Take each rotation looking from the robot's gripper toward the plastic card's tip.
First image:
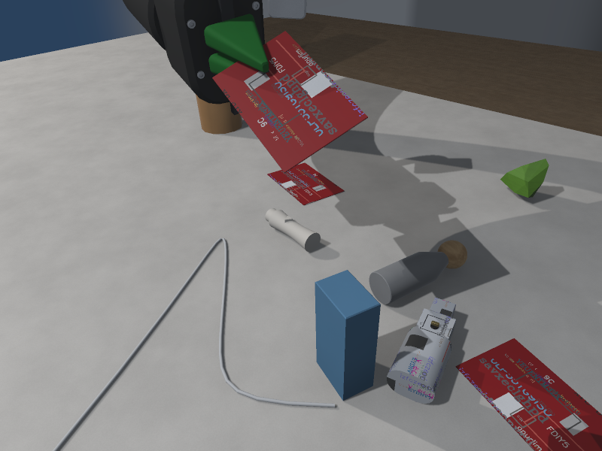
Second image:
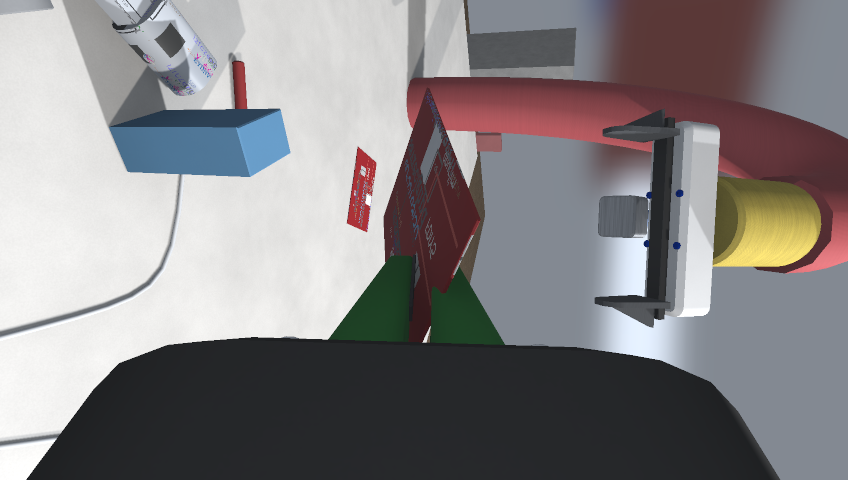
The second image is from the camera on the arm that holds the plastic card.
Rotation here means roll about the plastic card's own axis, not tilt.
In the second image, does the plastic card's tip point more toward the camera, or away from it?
away
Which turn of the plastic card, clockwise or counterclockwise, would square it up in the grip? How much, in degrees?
18 degrees counterclockwise
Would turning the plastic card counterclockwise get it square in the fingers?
yes
